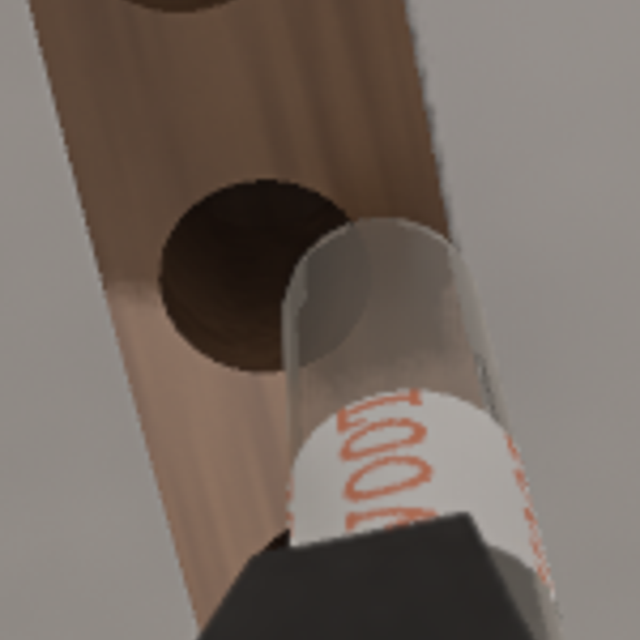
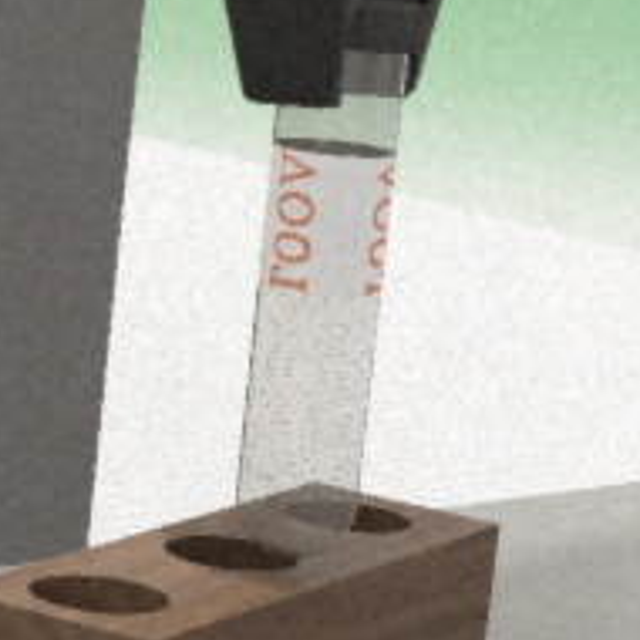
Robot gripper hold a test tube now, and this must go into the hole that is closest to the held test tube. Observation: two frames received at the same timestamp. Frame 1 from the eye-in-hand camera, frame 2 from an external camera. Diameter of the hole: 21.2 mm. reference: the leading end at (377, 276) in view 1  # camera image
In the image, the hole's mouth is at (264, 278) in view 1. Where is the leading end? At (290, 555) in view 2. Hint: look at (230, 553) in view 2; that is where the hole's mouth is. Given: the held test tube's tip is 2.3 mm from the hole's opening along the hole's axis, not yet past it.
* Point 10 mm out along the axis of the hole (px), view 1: (266, 321)
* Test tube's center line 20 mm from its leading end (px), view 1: (389, 368)
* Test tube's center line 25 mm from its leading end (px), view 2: (307, 396)
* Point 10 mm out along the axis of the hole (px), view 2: (237, 491)
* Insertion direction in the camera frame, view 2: [-0.09, 0.97, 0.21]
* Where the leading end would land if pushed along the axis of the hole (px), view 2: (288, 569)
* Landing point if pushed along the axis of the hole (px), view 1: (375, 266)
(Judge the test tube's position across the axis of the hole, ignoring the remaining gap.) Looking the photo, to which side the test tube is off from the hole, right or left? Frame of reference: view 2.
Right
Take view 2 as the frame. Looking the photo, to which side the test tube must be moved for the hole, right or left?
Left
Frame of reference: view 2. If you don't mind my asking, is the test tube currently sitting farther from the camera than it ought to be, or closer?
closer
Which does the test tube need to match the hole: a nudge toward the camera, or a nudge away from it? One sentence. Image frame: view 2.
It needs a nudge away from the camera.
